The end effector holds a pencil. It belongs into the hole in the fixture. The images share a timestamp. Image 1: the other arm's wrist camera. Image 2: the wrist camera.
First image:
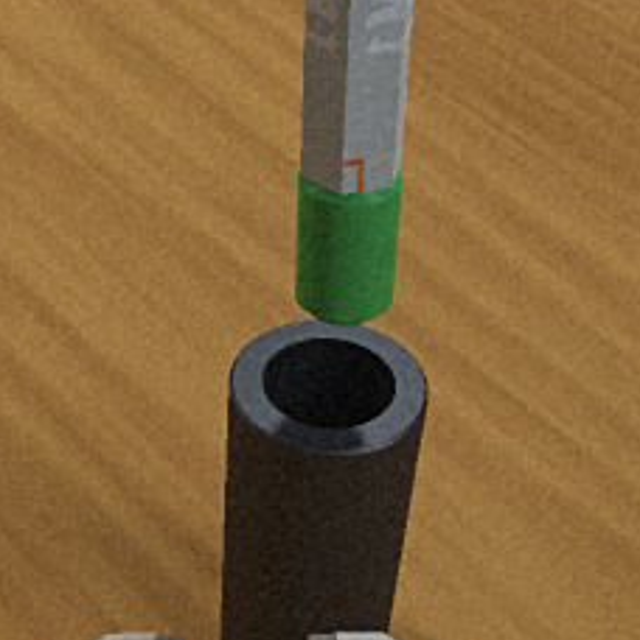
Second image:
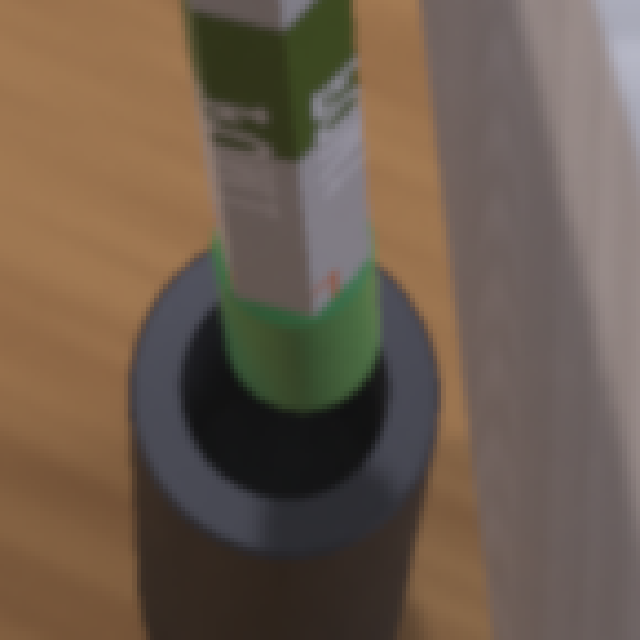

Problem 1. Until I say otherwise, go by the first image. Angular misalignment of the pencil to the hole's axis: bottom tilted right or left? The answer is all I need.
right

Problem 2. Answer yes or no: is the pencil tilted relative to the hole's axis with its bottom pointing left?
no

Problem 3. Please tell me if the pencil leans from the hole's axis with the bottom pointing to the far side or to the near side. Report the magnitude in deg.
near side, 5°

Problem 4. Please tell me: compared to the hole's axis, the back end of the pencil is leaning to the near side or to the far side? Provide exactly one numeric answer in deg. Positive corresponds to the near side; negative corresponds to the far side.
-5

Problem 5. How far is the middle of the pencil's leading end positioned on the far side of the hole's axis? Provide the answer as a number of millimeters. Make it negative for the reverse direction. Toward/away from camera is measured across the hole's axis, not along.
-0.8

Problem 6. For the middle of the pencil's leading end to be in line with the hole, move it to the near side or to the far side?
far side
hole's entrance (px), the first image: (329, 382)
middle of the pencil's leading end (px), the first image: (343, 302)
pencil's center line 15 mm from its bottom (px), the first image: (351, 161)
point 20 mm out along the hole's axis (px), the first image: (345, 220)
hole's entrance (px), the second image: (284, 386)
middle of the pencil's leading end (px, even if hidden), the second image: (303, 337)
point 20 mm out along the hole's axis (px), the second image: (292, 277)
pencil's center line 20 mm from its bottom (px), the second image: (287, 195)
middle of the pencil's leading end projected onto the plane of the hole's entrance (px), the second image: (298, 395)
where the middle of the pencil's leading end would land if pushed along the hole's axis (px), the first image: (334, 388)
